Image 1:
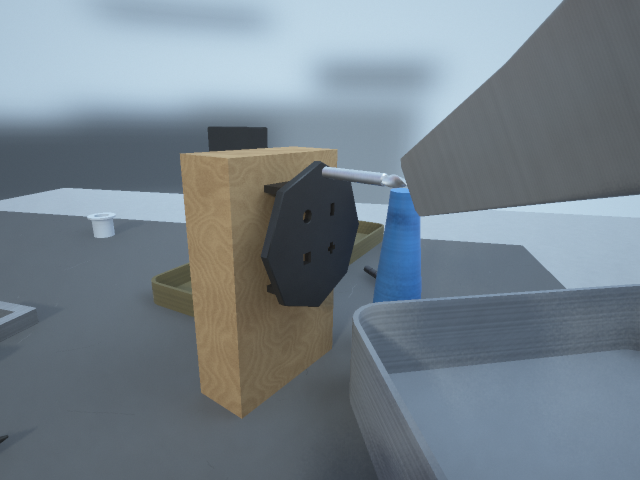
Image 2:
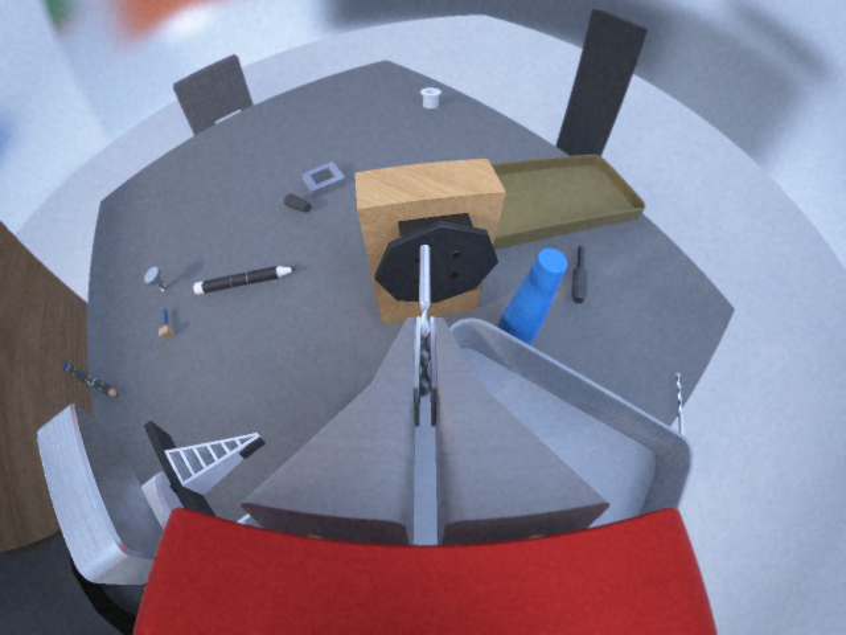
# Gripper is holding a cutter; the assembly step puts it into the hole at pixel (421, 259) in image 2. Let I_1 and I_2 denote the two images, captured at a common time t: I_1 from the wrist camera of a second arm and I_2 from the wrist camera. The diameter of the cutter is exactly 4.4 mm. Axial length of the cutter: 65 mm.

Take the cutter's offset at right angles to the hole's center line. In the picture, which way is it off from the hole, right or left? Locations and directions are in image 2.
right

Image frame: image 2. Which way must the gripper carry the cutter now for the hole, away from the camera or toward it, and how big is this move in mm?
Away from the camera, 18.6 mm.

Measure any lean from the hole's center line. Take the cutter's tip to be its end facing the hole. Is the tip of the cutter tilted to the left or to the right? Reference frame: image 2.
The tip is tilted to the right.

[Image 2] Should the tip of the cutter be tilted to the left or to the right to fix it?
The tip should be tilted to the left.

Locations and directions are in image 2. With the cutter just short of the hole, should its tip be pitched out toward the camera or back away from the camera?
Out toward the camera
